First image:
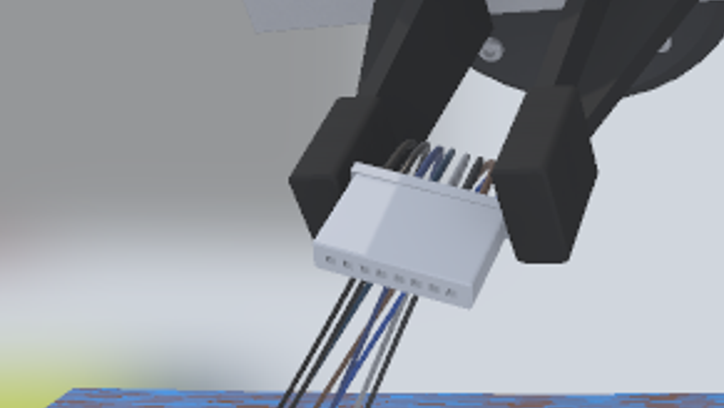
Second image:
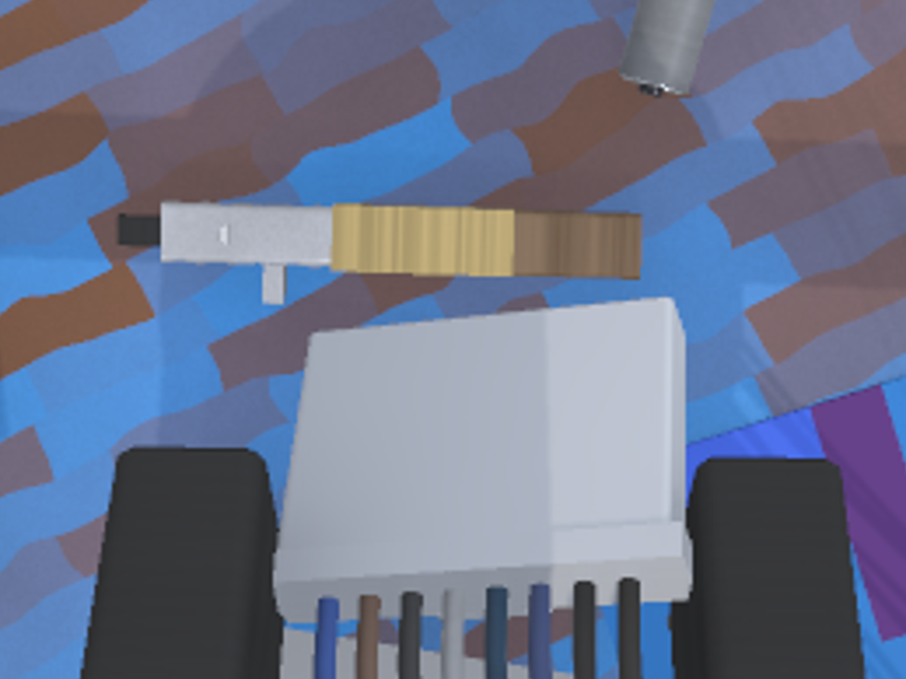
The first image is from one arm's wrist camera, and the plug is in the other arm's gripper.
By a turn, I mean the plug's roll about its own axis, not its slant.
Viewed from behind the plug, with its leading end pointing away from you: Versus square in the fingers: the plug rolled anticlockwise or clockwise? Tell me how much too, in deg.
16.7 degrees anticlockwise
